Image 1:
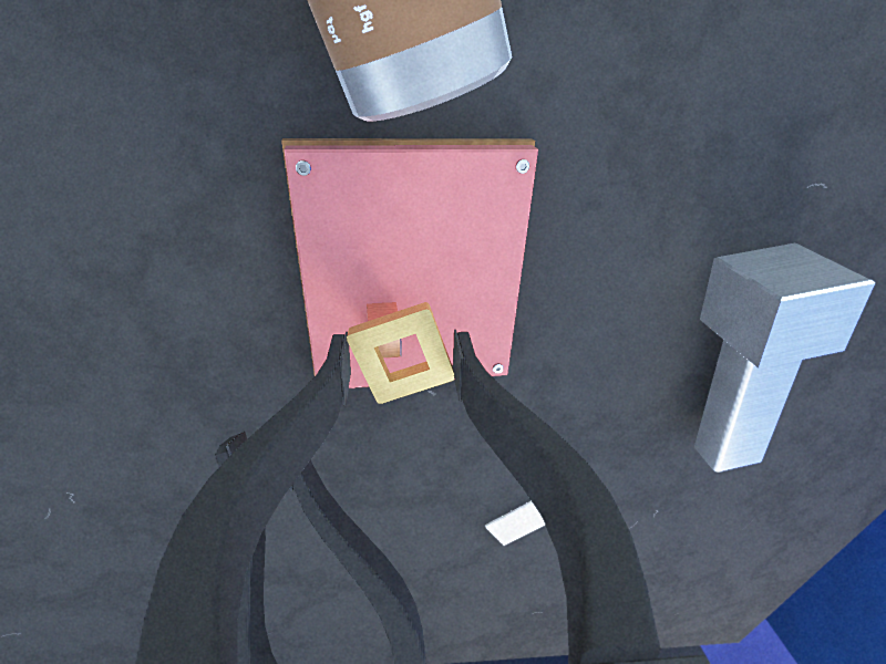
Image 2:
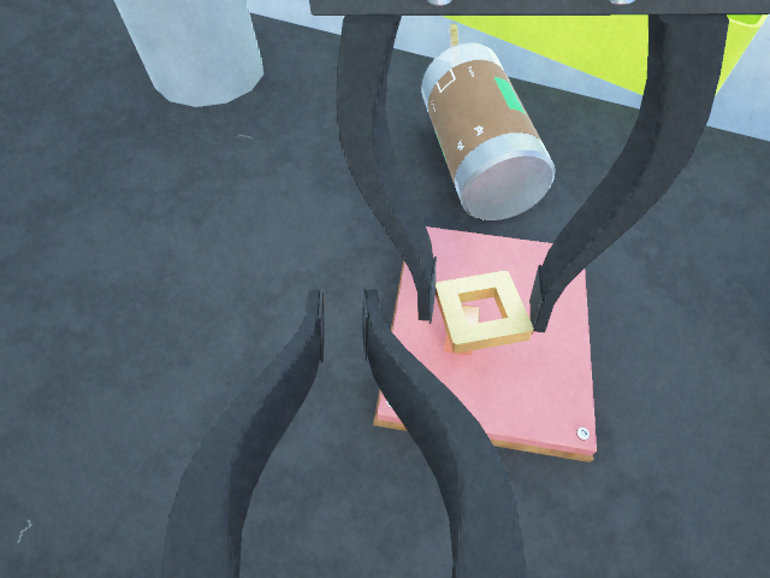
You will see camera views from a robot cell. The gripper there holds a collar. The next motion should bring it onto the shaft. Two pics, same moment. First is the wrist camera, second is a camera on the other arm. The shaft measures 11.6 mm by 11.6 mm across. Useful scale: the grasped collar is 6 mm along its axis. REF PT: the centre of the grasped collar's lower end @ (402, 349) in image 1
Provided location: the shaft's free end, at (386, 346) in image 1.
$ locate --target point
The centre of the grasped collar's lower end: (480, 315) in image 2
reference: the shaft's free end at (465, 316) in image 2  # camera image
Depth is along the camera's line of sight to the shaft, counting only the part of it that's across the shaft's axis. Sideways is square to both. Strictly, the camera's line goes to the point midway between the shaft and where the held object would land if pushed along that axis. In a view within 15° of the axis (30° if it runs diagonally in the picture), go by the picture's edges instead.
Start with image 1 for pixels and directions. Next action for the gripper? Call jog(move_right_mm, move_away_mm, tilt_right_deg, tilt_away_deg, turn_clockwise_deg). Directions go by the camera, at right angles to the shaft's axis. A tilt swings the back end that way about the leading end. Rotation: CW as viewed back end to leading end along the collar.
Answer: jog(-5.6, -0.7, 5, 7, 19)
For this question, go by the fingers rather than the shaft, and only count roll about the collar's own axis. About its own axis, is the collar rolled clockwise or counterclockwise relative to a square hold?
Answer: counterclockwise
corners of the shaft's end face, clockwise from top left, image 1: (371, 335), (399, 333), (400, 356), (372, 358)
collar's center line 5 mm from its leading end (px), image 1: (402, 356)
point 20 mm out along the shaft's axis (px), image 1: (390, 380)
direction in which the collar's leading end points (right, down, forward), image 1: [-0.09, -0.45, 0.89]
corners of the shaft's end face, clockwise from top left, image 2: (454, 304), (479, 307), (477, 329), (451, 325)
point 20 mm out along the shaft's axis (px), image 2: (473, 289)
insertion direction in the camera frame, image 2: [-0.01, 0.54, 0.84]
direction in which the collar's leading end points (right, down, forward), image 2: [0.07, 0.64, 0.77]
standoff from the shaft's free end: 3 mm
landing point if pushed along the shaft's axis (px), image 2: (479, 318)
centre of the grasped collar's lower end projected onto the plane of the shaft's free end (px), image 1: (401, 345)
